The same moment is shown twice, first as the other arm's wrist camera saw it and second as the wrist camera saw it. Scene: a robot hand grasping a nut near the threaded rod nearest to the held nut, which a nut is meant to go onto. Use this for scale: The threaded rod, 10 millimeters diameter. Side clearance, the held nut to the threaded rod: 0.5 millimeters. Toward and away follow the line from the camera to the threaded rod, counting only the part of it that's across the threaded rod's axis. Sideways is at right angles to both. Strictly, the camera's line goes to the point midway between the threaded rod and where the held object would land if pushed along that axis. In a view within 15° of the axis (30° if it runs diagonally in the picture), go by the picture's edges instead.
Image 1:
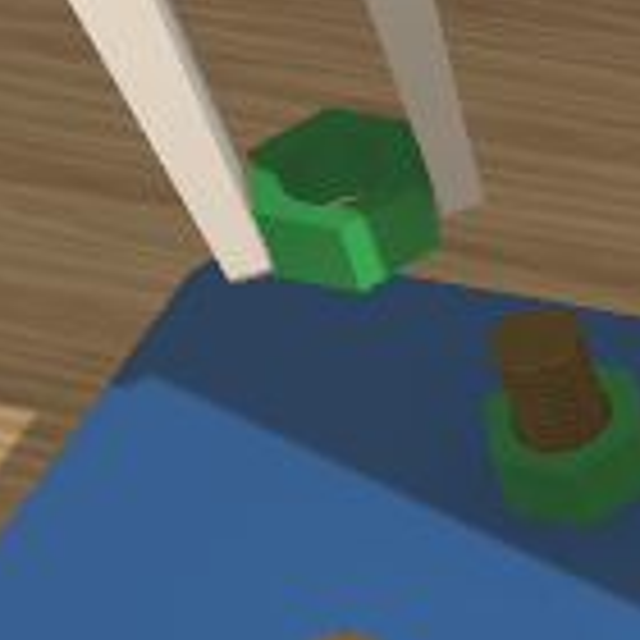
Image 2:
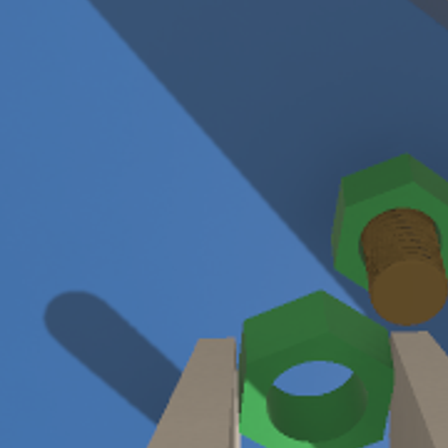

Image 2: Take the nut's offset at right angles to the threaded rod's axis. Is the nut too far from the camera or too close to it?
Too close to the camera, by 5 mm.

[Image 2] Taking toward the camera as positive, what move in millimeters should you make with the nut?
-5 mm

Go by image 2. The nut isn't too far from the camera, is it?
No, it isn't.

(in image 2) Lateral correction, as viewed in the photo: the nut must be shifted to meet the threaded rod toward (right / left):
Right

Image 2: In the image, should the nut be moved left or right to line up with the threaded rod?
Right
